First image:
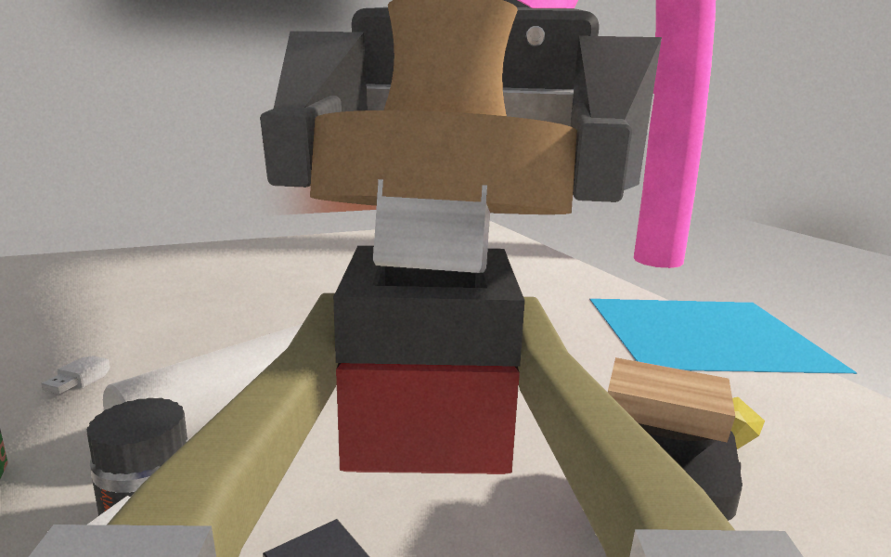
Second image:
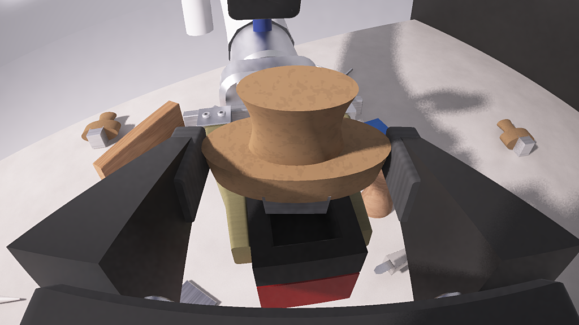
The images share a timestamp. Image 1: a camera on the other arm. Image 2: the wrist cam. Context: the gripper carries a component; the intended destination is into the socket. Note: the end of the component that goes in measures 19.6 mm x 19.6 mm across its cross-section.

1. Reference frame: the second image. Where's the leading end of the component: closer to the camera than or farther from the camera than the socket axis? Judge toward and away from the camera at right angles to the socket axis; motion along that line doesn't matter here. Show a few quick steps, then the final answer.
The second image: tip at x=295, y=187, socket at x=301, y=214
The first image: tip at x=433, y=269, socket at x=430, y=269
Let g be the gap along the axis, d the offset away from the second image's camera, and s the offset to the right in the second image
s ≈ -2.3 mm
In the second image it looks 9.0 mm out along the axis: 0.6 g + 0.8 d + 0.01 s = 9.0
In the first image it looks 0.0 mm out along the axis: 0.95 g - 0.3 d + 0.06 s = 0.0
Solving: g = 3.0 mm, d = 9.0 mm
So: farther
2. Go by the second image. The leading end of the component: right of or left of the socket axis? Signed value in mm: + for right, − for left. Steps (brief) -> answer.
Tip at x=295, y=187, socket at x=301, y=214
Gap along the axis ≈ 3.0 mm
Pushed straight in, it lands at x=295, y=193
Its miss has a component of 7.0 px left
Scale that way ≈ 2.98 px/mm
Offset = 7.0 / 2.98 = 2.3 mm
So: -2.3
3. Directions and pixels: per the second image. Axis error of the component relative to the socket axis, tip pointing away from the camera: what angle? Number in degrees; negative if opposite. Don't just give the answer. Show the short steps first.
If it were straight, the component would be seen about 41° from end-on
It's seen about 24° from end-on
Its rear end leans 41 - 24 = 17° closer to the camera, so its tip points farther from the camera
So: 17
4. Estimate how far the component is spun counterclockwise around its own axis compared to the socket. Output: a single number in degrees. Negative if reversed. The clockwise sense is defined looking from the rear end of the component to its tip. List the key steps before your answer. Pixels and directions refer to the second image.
Across its tip, its midline runs from x=268, y=187 to x=323, y=187
Matched to the socket, that would run from x=268, y=191 to x=322, y=183
So it's rolled about 8° clockwise
So: -8
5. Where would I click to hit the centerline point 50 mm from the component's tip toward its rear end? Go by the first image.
x=451, y=11
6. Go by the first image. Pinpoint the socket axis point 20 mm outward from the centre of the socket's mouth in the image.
x=432, y=174
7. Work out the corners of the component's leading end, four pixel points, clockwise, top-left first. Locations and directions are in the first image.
x=375, y=265, x=396, y=266, x=483, y=272, x=478, y=272
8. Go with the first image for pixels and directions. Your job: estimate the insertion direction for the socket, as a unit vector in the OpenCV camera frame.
[-0.03, 0.95, 0.32]
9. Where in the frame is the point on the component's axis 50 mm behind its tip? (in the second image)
x=297, y=88
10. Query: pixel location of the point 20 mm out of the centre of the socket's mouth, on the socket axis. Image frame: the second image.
x=303, y=172
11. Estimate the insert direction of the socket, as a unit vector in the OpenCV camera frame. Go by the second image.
[0.00, 0.72, 0.70]
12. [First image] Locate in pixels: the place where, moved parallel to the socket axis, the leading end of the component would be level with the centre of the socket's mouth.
x=433, y=283
